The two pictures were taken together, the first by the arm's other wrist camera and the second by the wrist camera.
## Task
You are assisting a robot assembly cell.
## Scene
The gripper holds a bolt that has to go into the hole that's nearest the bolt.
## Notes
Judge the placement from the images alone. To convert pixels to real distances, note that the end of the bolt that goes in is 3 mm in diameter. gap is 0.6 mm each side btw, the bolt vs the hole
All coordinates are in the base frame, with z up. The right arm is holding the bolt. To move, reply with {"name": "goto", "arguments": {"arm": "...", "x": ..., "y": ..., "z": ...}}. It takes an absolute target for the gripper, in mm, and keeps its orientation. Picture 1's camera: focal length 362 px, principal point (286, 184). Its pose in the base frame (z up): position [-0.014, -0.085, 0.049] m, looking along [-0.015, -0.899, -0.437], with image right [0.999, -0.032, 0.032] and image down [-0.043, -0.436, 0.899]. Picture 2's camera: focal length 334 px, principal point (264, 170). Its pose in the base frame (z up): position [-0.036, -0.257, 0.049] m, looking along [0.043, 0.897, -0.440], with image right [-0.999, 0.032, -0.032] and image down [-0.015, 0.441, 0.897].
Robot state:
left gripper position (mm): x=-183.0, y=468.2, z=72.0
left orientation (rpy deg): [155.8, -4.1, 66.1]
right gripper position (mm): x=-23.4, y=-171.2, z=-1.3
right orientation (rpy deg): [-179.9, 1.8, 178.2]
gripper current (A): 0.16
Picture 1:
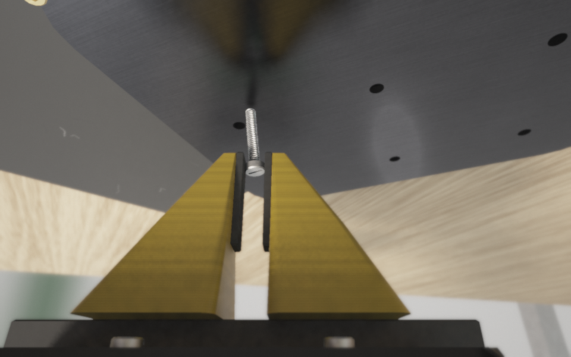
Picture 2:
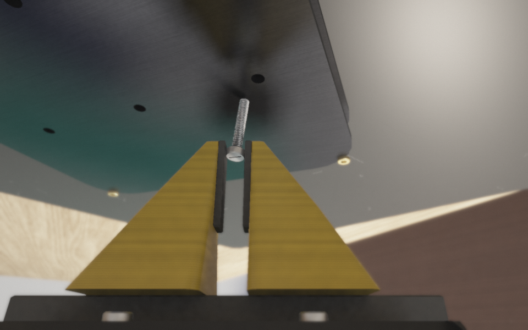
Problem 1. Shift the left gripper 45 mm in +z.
{"name": "goto", "arguments": {"arm": "left", "x": -183.0, "y": 468.2, "z": 117.0}}
